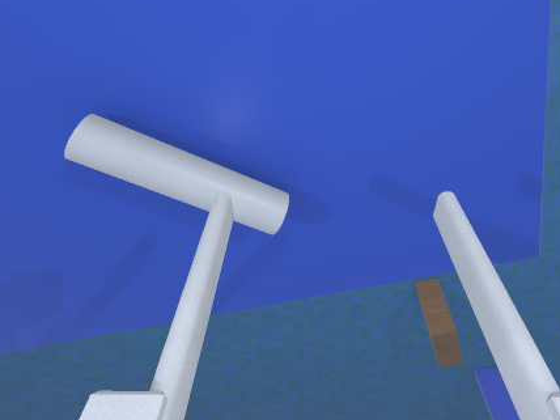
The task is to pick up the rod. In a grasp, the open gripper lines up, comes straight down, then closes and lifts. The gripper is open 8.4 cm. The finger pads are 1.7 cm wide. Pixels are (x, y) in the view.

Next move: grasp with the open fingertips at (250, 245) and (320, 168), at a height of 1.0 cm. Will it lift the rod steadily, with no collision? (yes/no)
no
